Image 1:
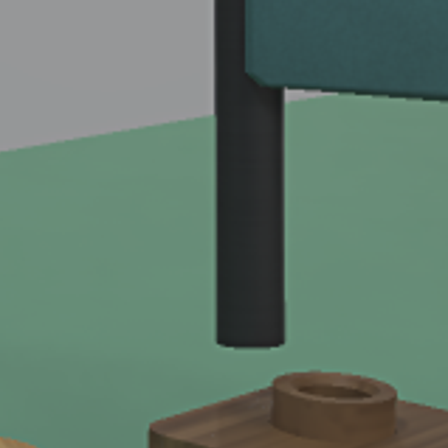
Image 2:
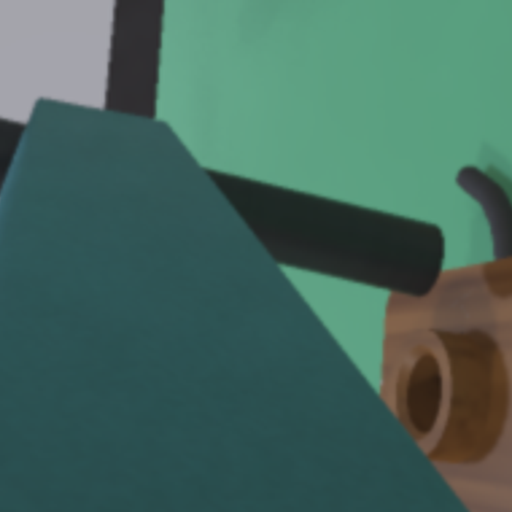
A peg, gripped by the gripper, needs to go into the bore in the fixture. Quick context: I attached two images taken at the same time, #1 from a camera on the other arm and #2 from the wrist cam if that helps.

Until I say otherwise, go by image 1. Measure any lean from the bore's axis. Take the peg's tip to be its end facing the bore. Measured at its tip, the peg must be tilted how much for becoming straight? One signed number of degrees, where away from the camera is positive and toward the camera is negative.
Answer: +2°
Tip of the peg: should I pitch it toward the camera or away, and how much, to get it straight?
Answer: Away, 2°
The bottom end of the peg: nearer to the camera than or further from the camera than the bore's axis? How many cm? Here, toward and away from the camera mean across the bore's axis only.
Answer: Further, 1.24 cm
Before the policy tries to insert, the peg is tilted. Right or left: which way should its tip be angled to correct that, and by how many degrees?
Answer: Left, 4 degrees
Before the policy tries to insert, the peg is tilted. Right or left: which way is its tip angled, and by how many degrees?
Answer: Right, 4 degrees
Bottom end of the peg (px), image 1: (250, 342)
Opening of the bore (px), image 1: (334, 387)
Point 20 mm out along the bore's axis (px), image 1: (343, 238)
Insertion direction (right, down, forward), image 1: [-0.06, 1.00, 0.02]
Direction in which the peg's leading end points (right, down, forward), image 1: [0.00, 1.00, -0.03]
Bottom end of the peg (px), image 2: (425, 260)
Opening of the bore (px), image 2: (417, 392)
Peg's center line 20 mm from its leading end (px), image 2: (278, 224)
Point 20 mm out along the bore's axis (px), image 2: (270, 372)
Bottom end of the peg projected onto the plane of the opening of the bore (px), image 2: (441, 262)
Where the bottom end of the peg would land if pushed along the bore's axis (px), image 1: (249, 358)
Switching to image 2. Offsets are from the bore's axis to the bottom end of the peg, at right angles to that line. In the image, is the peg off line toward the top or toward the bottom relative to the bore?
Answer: Toward the top
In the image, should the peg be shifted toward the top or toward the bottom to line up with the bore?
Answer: Toward the bottom
